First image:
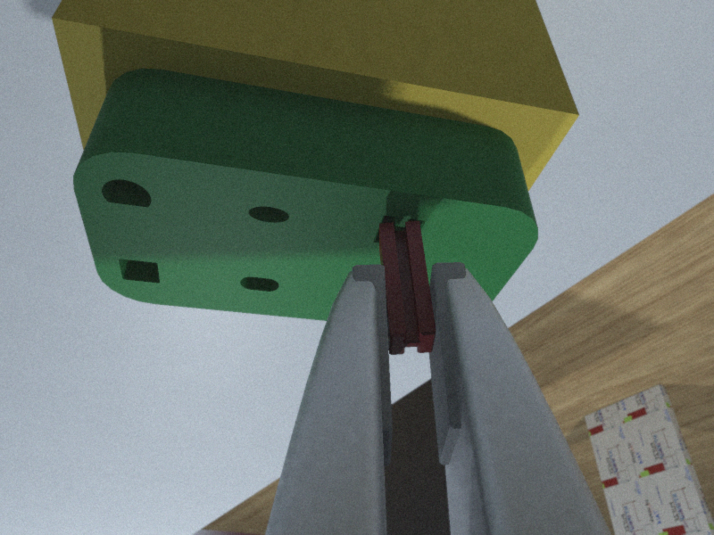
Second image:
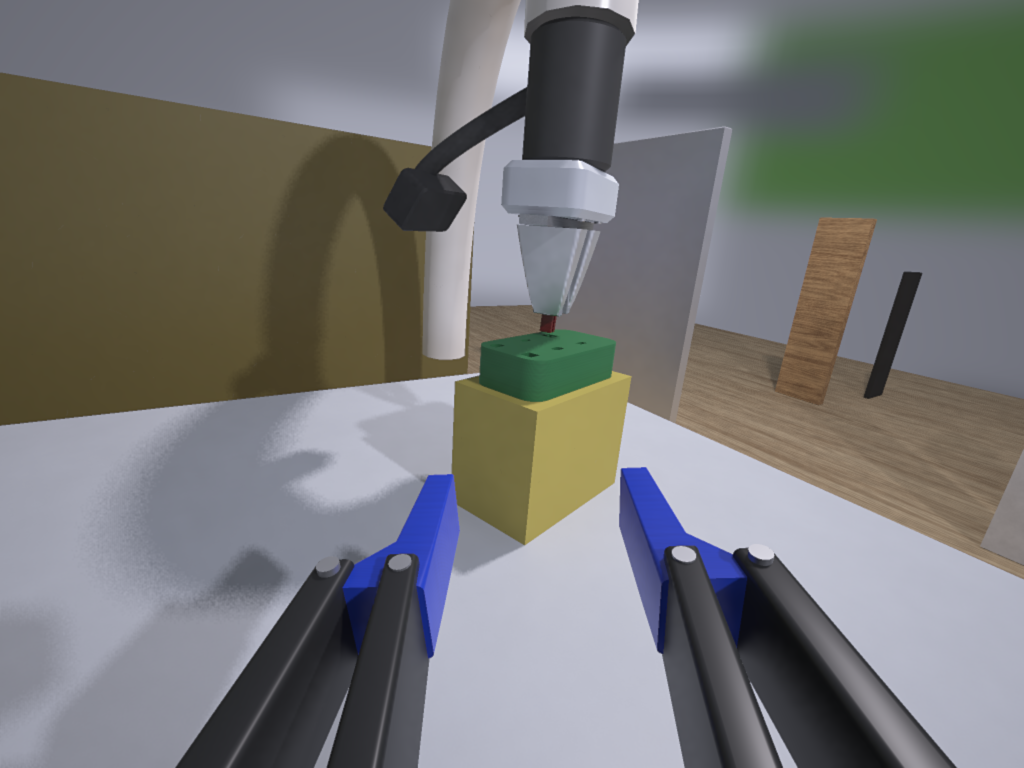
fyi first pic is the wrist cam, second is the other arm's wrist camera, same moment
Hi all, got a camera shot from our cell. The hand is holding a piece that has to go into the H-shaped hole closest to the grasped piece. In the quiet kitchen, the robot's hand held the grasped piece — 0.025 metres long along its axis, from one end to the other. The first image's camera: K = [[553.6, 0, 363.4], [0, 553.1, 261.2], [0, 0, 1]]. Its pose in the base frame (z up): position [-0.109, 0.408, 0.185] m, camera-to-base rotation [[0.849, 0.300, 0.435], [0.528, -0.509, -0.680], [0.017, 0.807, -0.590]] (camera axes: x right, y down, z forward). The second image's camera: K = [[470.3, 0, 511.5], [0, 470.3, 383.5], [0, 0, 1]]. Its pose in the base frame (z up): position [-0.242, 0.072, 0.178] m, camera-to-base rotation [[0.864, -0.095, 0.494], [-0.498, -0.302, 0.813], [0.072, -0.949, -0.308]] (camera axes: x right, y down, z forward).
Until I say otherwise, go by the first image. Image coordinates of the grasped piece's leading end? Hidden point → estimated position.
(398, 232)

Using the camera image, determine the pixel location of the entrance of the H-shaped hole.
(398, 231)

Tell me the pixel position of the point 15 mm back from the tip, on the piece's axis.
(406, 295)

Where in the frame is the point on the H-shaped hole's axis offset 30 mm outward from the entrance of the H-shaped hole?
(407, 361)

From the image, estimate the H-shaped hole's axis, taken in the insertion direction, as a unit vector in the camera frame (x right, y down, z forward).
[-0.02, -0.81, 0.59]

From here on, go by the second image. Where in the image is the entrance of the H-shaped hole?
(550, 335)

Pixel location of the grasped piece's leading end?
(546, 331)

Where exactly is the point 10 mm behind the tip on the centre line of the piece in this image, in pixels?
(548, 317)

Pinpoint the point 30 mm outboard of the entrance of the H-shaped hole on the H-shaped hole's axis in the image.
(554, 292)

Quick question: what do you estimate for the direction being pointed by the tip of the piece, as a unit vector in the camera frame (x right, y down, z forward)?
[-0.12, 0.95, 0.28]

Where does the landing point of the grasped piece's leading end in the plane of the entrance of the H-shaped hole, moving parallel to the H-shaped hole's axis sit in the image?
(546, 335)

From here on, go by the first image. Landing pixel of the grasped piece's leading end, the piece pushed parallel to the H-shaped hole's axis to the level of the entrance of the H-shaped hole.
(397, 223)

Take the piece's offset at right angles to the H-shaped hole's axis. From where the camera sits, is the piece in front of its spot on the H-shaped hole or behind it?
in front

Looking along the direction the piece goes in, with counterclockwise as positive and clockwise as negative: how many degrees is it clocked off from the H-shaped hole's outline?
14°

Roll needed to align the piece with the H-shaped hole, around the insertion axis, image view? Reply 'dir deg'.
cw 14

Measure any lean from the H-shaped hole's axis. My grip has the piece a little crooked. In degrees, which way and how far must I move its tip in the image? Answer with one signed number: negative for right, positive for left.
-2°

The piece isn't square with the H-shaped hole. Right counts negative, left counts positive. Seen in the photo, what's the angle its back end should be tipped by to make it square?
2°

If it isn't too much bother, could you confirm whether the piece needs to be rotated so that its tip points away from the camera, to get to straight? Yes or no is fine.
Yes

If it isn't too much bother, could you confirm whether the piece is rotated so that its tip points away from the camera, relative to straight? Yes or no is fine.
No

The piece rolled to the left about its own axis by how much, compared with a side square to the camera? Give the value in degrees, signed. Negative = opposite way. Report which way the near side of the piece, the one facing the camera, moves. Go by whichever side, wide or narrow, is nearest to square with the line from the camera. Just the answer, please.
-6
